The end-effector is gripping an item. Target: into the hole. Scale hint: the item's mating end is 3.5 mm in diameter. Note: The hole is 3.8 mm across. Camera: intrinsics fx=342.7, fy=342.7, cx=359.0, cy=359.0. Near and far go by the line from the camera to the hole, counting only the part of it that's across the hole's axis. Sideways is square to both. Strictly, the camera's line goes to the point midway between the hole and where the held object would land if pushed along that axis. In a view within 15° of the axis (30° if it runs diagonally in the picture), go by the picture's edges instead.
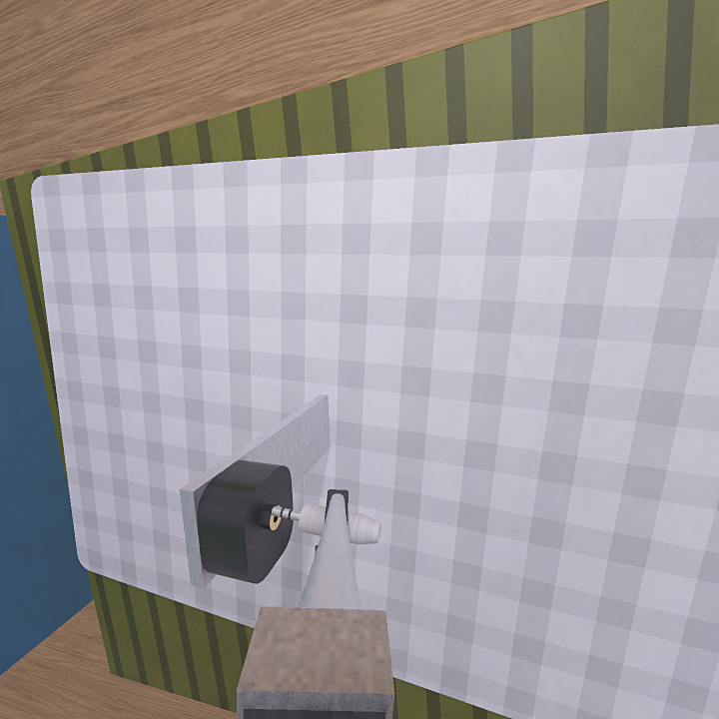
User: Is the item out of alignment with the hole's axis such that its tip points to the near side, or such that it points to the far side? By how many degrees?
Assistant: 1.2° to the near side
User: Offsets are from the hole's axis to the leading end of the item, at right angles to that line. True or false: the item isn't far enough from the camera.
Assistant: True
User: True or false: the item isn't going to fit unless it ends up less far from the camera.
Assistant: False
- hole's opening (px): (275, 517)
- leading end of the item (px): (272, 510)
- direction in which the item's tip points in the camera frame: [-0.96, -0.06, 0.28]
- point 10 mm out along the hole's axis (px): (297, 521)
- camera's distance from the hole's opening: 16.2 cm
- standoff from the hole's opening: 1.6 mm
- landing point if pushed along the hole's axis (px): (269, 510)
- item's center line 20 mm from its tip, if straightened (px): (318, 518)
